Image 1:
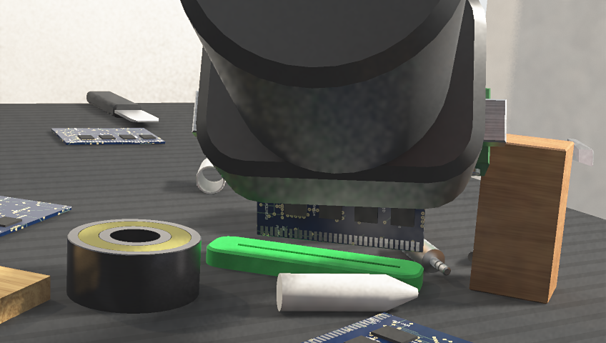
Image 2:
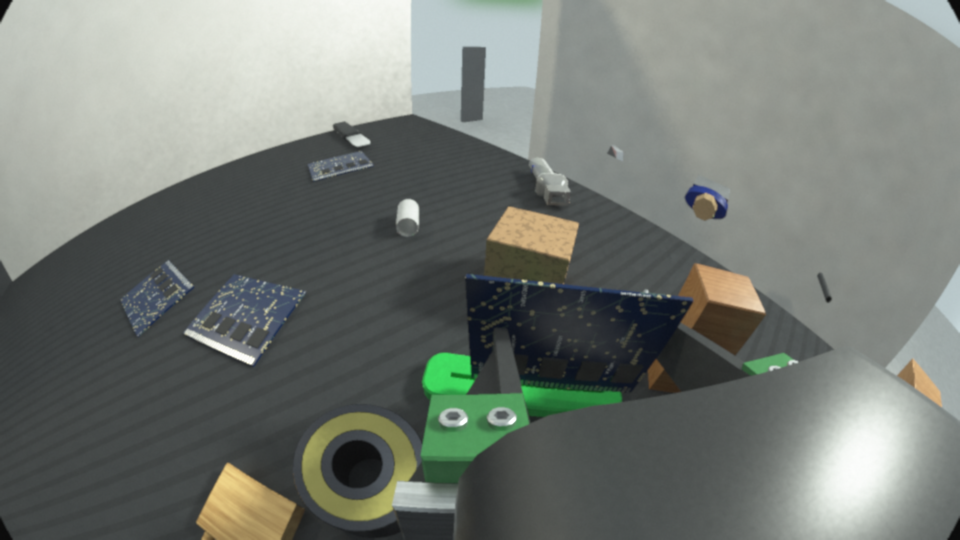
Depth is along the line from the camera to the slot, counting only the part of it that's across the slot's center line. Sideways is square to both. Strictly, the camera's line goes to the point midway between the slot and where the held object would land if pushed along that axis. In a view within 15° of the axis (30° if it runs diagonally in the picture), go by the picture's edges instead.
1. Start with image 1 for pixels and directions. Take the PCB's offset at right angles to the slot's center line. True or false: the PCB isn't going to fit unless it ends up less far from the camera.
False
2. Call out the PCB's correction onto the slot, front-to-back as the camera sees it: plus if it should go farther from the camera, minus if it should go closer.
+6.3 mm
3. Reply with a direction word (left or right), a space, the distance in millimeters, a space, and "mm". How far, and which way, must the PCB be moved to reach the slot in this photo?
left 8.0 mm
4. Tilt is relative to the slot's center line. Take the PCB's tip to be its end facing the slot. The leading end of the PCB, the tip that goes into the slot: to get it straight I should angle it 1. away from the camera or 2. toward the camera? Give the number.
2
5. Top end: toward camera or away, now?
toward
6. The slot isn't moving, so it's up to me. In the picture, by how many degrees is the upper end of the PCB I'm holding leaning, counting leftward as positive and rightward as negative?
3.1°
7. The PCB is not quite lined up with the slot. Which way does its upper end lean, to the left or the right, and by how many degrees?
To the left, 3.1°
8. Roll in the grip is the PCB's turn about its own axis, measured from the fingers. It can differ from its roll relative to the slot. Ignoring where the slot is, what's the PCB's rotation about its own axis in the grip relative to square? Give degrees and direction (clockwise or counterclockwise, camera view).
10.3° clockwise
